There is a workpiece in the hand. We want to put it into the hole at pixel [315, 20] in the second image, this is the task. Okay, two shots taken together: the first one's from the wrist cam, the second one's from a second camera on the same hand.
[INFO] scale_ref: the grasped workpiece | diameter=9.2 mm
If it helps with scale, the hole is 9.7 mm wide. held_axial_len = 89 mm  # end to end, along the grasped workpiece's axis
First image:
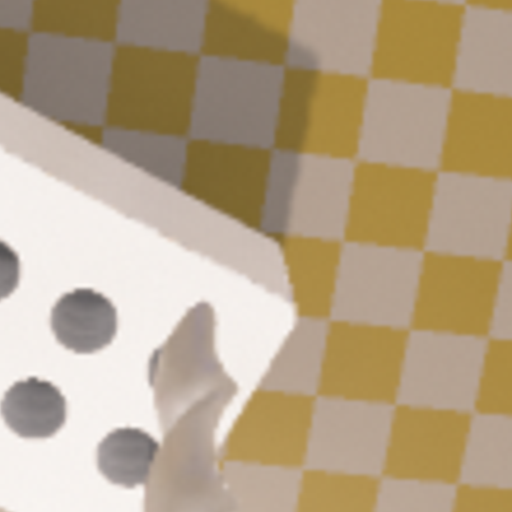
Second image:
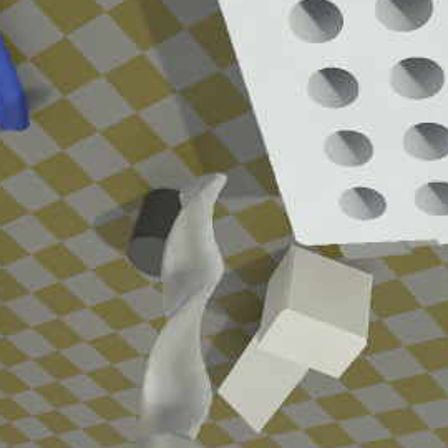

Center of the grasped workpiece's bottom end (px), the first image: (198, 336)
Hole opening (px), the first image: (180, 371)
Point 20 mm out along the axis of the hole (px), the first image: (179, 426)
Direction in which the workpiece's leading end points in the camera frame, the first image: [0.02, -0.27, 0.96]
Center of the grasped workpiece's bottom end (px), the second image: (202, 187)
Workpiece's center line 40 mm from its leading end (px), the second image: (177, 388)
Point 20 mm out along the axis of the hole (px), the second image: (302, 90)
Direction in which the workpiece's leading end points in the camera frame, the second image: [0.13, -0.61, 0.78]
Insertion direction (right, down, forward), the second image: [0.24, -0.66, 0.71]
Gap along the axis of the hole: 34.3 mm
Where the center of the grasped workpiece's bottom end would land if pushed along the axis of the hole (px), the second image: (238, 61)
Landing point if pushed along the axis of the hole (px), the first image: (196, 253)
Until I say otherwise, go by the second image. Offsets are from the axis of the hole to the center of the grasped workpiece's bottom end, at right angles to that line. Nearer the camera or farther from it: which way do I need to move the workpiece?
Nearer the camera.
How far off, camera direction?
12.6 mm too far from the camera.
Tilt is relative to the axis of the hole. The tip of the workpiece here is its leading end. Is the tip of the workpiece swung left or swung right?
It's swung left.
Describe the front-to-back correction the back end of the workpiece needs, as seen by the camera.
Leaning away from the camera
